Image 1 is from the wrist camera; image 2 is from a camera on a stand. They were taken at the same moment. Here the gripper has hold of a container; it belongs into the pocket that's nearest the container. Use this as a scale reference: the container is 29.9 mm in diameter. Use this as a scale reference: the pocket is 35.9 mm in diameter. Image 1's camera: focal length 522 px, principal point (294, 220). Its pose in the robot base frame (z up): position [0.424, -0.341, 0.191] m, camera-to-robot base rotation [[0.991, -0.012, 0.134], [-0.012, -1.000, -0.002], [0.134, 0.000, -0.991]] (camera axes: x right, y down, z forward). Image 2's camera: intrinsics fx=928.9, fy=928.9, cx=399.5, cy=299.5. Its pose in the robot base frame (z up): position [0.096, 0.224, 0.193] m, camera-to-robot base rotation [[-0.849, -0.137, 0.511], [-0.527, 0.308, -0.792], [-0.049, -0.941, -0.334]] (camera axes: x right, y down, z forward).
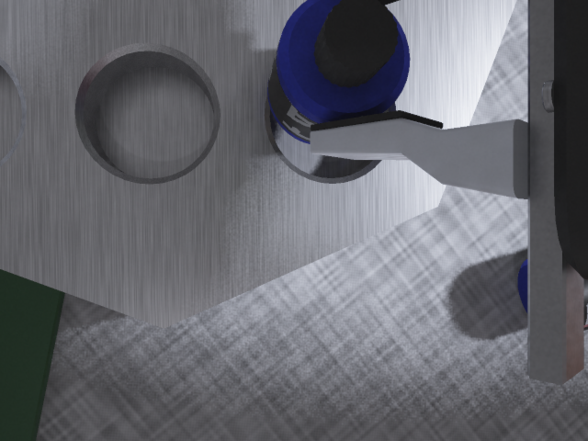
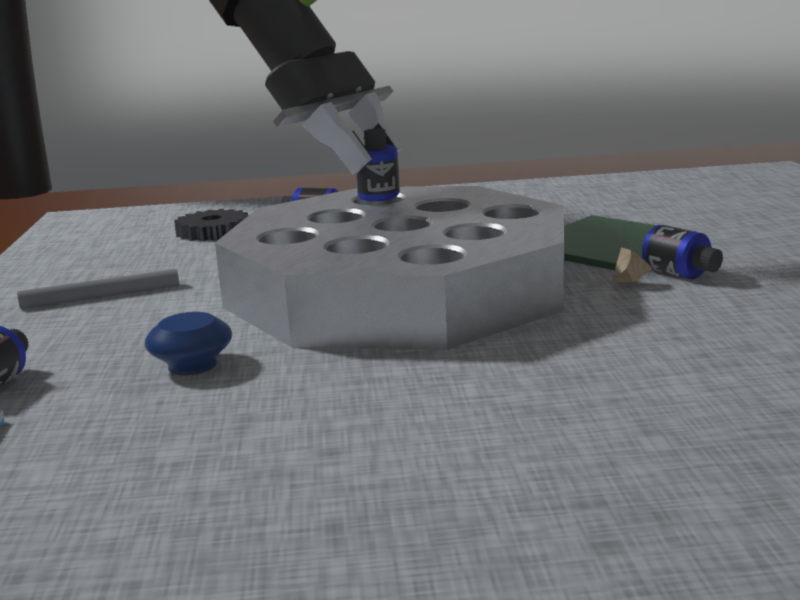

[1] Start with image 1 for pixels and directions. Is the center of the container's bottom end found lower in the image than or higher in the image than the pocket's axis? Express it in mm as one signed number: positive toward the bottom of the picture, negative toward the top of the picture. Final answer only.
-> -5.5
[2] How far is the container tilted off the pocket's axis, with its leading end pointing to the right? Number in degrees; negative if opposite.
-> 0.2
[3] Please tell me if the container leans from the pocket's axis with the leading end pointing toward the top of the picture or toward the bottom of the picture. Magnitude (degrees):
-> 1.0 degrees down
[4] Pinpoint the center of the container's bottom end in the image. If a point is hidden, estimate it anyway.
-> (319, 94)
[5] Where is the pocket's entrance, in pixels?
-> (331, 116)
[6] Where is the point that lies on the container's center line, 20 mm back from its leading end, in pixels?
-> (333, 73)
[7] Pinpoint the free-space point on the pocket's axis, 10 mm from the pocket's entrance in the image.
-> (339, 109)
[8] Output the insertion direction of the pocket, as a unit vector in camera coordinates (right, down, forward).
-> [-0.13, 0.00, 0.99]
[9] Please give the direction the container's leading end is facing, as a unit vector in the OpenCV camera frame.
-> [-0.13, 0.02, 0.99]
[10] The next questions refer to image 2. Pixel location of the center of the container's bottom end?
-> (378, 196)
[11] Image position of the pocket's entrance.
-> (378, 198)
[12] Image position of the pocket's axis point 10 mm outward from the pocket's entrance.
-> (377, 184)
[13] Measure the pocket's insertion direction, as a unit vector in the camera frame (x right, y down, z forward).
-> [0.05, 0.94, 0.33]
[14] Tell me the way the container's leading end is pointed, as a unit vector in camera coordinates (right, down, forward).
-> [0.06, 0.94, 0.35]
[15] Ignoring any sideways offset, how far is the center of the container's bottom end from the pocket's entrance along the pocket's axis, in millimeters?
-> 2.9 mm
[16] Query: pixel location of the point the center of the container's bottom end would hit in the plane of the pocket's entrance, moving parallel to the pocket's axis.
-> (379, 200)
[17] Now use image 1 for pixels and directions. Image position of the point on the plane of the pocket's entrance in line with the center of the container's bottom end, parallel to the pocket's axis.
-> (317, 96)
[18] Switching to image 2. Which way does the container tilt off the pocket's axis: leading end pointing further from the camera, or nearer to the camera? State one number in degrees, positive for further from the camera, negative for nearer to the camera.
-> 0.9
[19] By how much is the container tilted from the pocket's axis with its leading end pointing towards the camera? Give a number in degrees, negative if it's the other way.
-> -0.9
